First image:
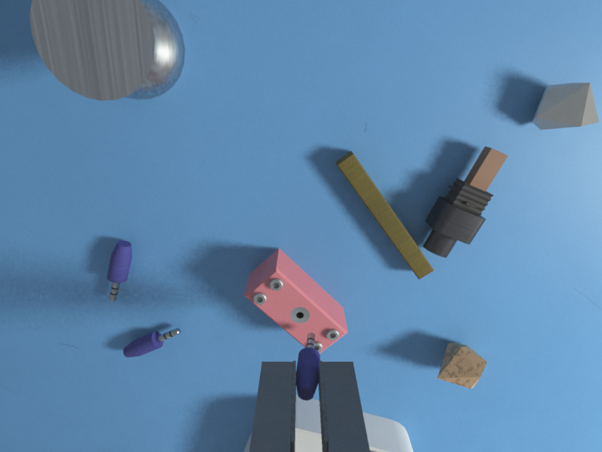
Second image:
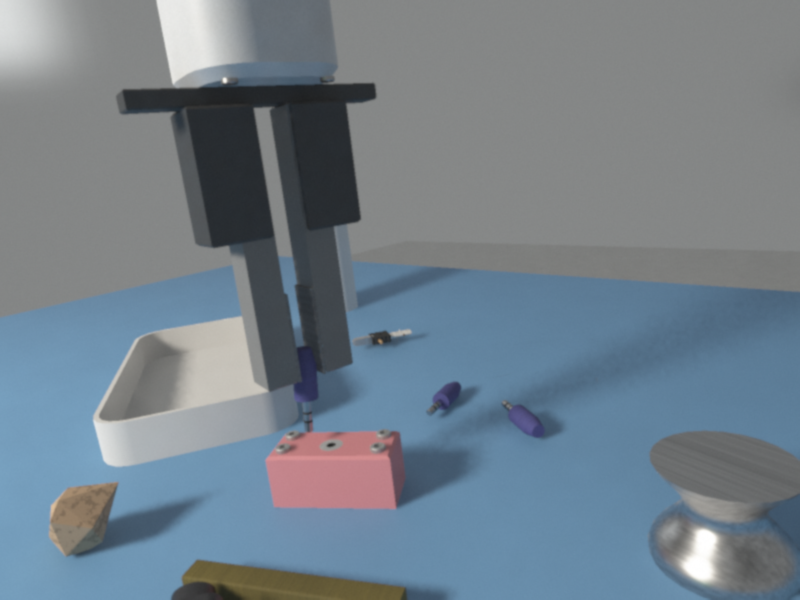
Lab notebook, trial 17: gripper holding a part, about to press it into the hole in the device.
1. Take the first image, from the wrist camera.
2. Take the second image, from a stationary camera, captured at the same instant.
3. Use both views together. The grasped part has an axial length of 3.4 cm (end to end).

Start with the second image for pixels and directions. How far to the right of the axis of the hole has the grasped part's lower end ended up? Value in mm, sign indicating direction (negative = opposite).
-7.7
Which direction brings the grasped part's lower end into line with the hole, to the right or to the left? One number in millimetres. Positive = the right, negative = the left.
7.7
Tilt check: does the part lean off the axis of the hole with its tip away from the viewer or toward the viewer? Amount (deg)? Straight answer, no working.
2° toward
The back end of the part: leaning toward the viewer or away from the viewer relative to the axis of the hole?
Away
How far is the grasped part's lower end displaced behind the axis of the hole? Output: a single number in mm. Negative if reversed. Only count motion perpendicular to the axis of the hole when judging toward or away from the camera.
4.2
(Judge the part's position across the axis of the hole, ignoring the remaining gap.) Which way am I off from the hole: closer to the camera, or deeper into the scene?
Deeper into the scene.
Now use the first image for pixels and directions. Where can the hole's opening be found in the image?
(300,315)
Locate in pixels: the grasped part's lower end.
(311,334)
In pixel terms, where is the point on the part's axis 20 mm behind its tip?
(308,366)
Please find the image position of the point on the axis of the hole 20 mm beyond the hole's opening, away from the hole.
(299,343)
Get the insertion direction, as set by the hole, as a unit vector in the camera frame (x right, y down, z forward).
[0.00, -0.37, 0.93]
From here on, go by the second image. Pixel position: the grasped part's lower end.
(309,431)
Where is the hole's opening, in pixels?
(331,445)
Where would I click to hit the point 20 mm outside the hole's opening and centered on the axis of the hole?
(324,398)
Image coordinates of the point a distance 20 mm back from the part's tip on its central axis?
(305,383)
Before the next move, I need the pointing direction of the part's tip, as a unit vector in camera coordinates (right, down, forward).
[0.04, 0.98, 0.19]
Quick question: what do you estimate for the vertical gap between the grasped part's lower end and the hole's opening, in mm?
5.4
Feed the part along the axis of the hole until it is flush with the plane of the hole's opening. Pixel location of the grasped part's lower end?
(311,444)
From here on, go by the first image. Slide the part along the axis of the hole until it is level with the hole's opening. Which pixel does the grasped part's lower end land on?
(311,327)
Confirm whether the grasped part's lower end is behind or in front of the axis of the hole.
Behind
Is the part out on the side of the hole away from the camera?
Yes
